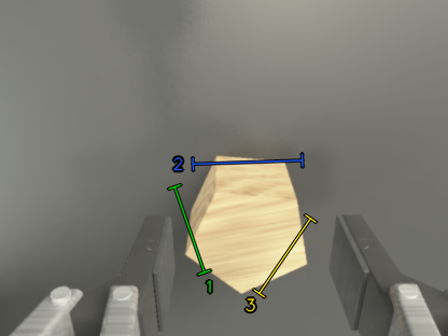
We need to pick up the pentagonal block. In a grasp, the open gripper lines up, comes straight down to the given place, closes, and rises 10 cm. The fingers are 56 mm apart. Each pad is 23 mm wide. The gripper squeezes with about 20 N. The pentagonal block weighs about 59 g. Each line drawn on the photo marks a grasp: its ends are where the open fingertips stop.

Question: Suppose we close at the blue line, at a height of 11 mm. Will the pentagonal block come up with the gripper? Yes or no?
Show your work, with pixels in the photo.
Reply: Open fingertips: (192, 164) and (302, 160)
Way in: clear.
The fingers overlap it by 32 mm from their tips.
Width at the pads: 42 mm
Once gripped, the pads press on it about 20° from head-on.
Weight: about 59 g
Center of mass: (246, 219), 23 mm horizontally from the middle of where it's gripped
The pads can hold that.
Answer: Yes
